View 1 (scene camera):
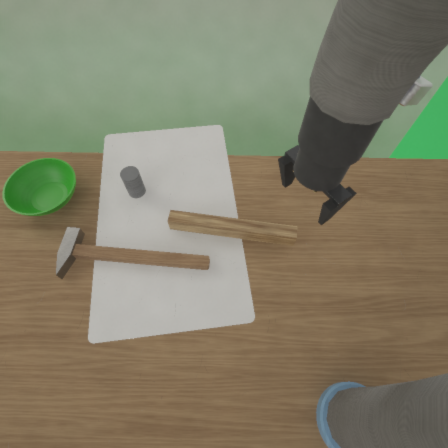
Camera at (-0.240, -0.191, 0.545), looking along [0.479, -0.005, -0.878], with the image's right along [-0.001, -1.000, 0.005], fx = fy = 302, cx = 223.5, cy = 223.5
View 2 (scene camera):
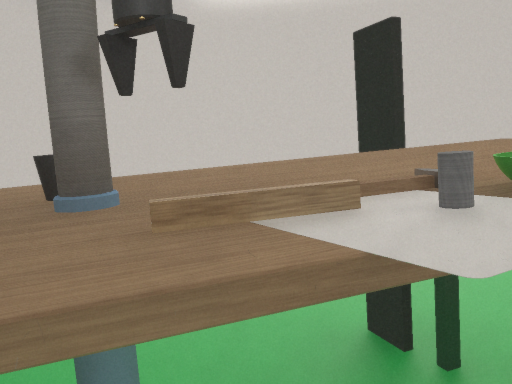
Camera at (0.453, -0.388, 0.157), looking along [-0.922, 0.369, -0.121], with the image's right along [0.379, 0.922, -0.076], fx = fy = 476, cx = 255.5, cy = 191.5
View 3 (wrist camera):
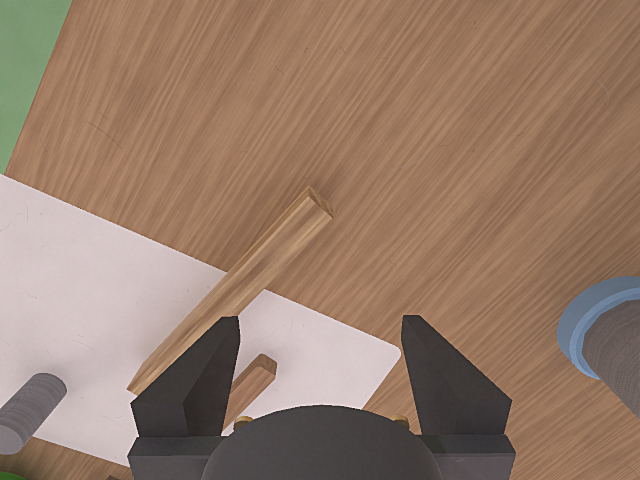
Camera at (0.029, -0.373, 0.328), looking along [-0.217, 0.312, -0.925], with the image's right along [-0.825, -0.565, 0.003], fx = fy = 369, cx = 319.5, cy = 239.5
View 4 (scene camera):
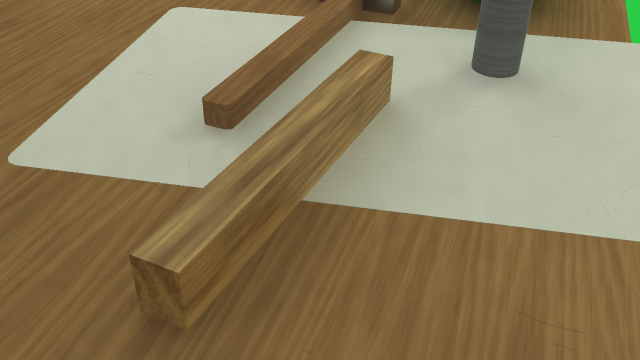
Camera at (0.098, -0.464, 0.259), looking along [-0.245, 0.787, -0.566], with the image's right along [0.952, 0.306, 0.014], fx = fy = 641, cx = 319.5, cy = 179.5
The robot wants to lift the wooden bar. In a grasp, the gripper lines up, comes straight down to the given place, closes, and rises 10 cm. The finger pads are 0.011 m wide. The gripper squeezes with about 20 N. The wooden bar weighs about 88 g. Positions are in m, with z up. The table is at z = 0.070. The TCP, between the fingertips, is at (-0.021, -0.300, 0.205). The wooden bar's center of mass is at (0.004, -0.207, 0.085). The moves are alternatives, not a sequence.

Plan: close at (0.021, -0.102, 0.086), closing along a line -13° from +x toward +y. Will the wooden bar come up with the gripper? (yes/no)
yes

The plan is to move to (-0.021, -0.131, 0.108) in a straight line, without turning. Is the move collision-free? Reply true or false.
true

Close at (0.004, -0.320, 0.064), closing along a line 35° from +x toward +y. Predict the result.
A finger hits the table on the way in.

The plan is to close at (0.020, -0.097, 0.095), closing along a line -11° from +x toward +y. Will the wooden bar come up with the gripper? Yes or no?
Yes

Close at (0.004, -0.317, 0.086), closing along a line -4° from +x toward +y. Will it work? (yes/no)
yes

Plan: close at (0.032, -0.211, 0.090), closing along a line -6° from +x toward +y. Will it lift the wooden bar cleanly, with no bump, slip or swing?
No

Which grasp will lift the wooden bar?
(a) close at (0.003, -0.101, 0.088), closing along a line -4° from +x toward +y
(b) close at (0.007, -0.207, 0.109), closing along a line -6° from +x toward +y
(a)

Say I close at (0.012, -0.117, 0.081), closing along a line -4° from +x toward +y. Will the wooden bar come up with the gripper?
Yes.
